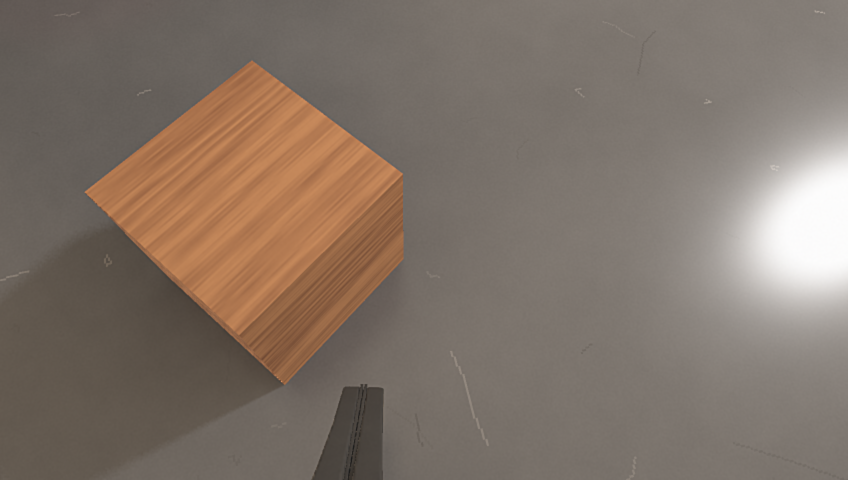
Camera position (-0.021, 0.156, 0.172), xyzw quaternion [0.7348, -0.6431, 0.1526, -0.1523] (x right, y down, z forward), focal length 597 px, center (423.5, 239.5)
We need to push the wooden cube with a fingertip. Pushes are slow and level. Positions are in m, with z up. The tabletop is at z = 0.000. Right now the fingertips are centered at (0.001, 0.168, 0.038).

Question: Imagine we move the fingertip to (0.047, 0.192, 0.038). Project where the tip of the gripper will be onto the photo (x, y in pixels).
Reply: (304, 200)

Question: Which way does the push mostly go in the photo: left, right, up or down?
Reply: up

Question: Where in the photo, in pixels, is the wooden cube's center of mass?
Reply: (269, 230)

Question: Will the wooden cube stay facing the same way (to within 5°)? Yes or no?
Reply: No

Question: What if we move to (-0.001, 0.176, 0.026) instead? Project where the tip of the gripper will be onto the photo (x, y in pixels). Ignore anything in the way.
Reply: (331, 412)
